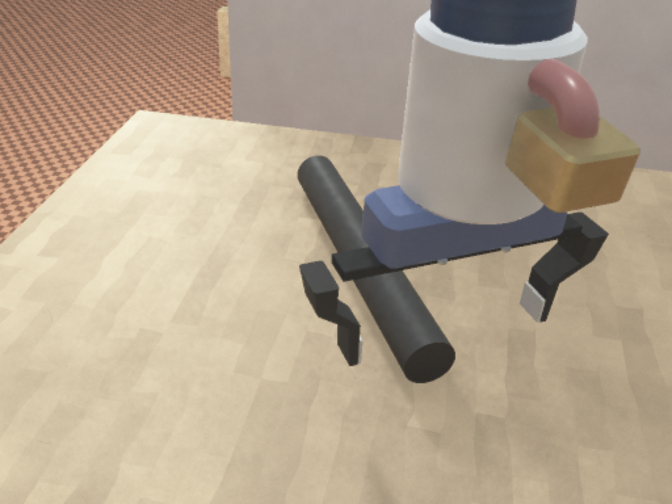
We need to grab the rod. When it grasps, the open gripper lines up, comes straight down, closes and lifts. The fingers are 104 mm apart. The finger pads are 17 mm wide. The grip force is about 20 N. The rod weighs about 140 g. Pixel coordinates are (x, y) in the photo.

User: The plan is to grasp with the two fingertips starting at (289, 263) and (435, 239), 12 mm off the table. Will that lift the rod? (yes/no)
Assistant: yes
